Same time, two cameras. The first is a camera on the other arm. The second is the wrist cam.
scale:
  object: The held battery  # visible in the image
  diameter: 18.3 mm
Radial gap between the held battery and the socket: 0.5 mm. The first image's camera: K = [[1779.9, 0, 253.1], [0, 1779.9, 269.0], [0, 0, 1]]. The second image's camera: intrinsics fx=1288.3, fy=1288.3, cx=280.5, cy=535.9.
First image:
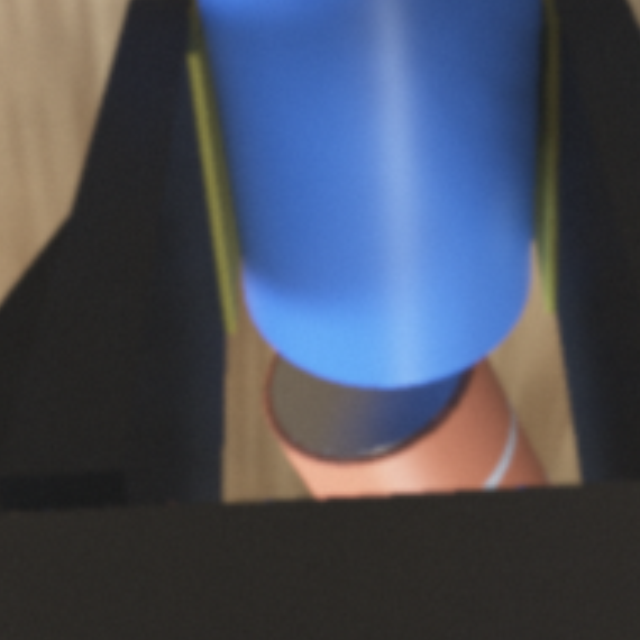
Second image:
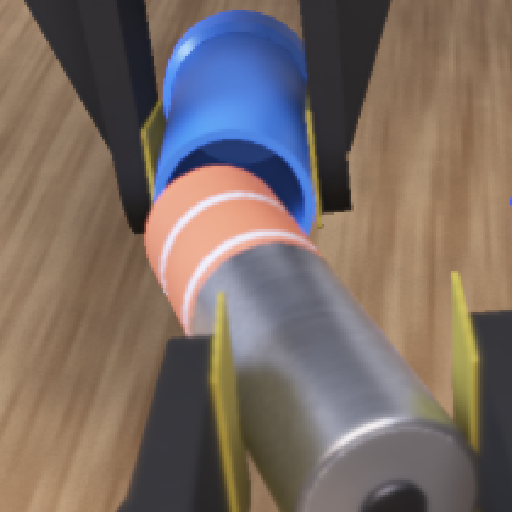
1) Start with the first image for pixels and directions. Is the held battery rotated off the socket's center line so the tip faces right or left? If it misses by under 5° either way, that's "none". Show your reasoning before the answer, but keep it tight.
Tip at (366, 368)
10 mm back along its center line: (406, 436)
If it were straight, that would be at (372, 439)
The difference has a component of 34.4 px right
At about 11.87 px/mm, that's 34.4 / 11.87 = 2.9 mm
Its back end leans asin(2.9 / 10) = 17° that way, so its tip points left
Answer: Left
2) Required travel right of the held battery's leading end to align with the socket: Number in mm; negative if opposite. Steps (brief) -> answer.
Tip at (366, 368), socket at (387, 271)
Gap along the axis ≈ 10.3 mm
Pushed straight in, it lands at (359, 286)
Its miss has a component of 28.5 px left
Scale that way ≈ 13.15 px/mm
Offset = 28.5 / 13.15 = 2.2 mm
Answer: +2.2
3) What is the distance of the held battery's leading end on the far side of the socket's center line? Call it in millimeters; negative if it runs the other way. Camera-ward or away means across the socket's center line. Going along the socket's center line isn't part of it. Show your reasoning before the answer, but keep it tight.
The first image: tip at (366, 368), socket at (387, 271)
The second image: tip at (214, 234), socket at (234, 207)
Let g be the gap along the axis, d the offset away from the first image's camera, and s the offset to the right in the first image
s ≈ -2.2 mm
In the first image it looks 7.7 mm out along the axis: 0.64 g - 0.76 d - 0.01 s = 7.7
In the second image it looks 3.5 mm out along the axis: 0.42 g + 0.89 d - 0.17 s = 3.5
Solving: g = 10.4 mm, d = -1.4 mm
Answer: -1.4
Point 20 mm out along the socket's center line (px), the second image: (229, 277)
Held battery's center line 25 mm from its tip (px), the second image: (267, 317)
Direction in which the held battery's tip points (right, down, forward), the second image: [-0.29, -0.56, 0.78]
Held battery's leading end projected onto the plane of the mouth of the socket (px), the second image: (217, 200)
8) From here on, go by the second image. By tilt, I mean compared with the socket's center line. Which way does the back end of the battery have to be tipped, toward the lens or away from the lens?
Away from the lens
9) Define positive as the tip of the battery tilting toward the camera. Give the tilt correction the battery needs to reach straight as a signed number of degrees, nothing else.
5
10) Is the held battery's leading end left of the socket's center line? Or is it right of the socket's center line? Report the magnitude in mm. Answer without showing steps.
Left, 2.4 mm
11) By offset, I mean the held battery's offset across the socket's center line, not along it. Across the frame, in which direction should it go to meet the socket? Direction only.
right
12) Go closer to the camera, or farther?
Farther.
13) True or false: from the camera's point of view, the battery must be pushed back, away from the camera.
True
